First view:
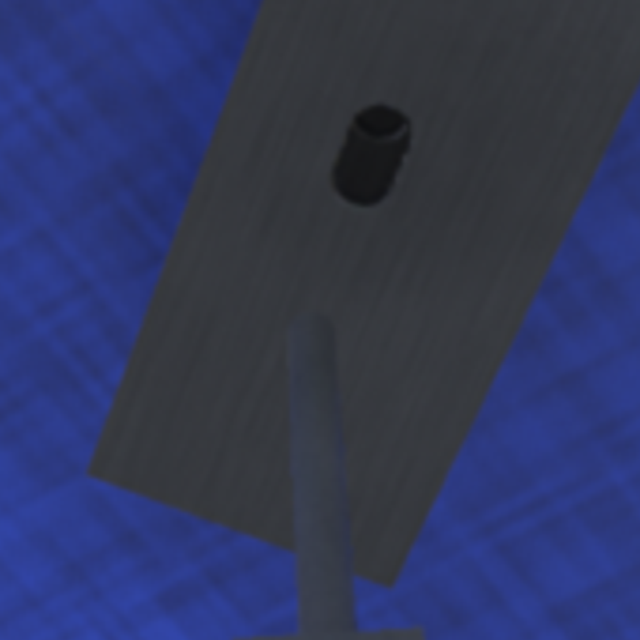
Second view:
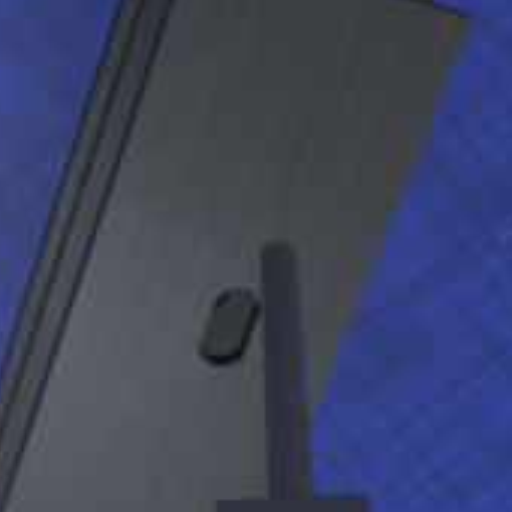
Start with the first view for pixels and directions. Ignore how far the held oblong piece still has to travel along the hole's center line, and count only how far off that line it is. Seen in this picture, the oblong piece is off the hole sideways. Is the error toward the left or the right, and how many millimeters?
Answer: Toward the left, 0.7 mm
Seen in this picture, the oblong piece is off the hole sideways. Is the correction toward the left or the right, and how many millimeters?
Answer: Toward the right, 0.7 mm
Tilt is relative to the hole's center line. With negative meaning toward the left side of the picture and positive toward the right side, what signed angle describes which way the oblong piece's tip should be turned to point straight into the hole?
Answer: +8°
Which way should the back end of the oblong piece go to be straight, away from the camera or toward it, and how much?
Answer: Away from the camera, 4 degrees.
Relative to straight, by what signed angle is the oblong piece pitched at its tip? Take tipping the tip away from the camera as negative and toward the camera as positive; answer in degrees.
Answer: -4°
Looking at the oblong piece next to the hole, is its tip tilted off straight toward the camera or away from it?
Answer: Its tip is tilted off away from the camera.
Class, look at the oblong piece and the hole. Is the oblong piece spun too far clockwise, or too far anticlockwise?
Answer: anticlockwise
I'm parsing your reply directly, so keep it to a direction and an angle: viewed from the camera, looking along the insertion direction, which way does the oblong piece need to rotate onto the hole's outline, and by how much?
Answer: clockwise 23°
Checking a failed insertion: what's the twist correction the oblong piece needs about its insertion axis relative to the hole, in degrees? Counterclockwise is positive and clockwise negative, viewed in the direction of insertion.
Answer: -23°
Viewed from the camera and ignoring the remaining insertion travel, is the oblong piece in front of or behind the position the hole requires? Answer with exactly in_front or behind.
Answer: behind
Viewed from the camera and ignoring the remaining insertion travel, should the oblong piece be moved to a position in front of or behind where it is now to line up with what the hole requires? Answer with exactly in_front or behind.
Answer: in_front
